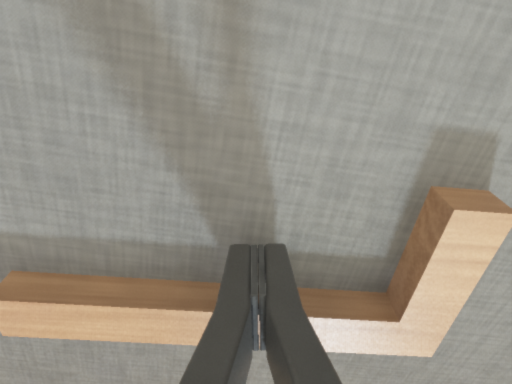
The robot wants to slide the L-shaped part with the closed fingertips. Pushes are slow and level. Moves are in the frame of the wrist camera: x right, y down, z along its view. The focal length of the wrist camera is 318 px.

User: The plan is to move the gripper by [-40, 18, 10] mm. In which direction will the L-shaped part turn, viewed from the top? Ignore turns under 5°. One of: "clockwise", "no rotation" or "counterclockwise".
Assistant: counterclockwise

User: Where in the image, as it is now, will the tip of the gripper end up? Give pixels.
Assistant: [131, 322]

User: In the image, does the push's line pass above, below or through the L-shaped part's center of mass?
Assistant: Above it

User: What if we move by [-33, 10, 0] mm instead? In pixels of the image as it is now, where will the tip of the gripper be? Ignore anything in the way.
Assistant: [142, 309]
